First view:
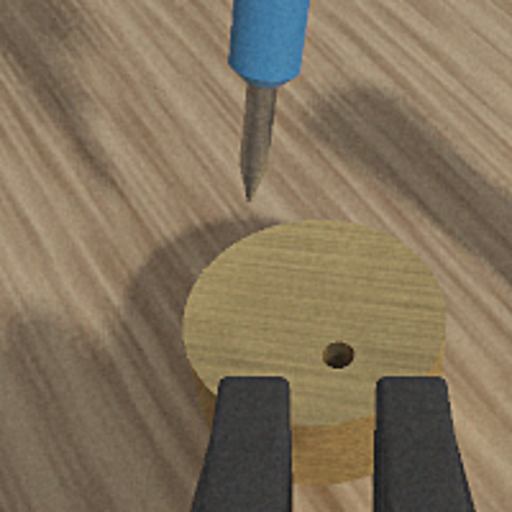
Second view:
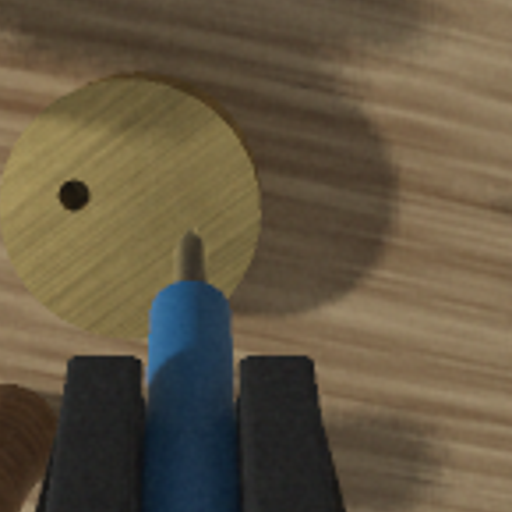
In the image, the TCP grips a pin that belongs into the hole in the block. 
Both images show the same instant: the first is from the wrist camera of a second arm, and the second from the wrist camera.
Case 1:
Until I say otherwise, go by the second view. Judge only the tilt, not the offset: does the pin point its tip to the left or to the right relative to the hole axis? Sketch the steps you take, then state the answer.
Tip at (190, 227)
50 mm back along its center line: (190, 451)
If it were straight, that would be at (164, 327)
The difference has a component of 24.2 px to the right
At about 9.23 px/mm, that's 24.2 / 9.23 = 2.6 mm
Its rear end leans asin(2.6 / 50) = 3° that way, so its tip points to the left
So: left
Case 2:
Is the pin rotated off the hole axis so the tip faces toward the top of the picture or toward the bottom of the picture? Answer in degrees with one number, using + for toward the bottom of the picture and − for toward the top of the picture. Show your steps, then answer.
Tip at (190, 227)
50 mm back along its center line: (190, 451)
If it were straight, that would be at (164, 327)
The difference has a component of 130.9 px toward the bottom of the picture
At about 8.7 px/mm, that's 130.9 / 8.7 = 15.0 mm
Its rear end leans asin(15.0 / 50) = 17° that way, so its tip points toward the top of the picture
So: -17
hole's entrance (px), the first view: (338, 355)
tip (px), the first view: (249, 201)
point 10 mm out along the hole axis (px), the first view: (335, 317)
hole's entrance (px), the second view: (74, 195)
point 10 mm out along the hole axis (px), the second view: (64, 207)
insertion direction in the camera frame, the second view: [0.05, -0.28, 0.96]
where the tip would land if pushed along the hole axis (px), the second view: (197, 202)
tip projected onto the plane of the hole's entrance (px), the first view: (261, 283)
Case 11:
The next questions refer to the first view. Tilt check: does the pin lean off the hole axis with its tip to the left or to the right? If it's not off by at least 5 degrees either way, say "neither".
left
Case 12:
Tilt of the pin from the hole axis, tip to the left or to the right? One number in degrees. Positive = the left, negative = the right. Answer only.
12
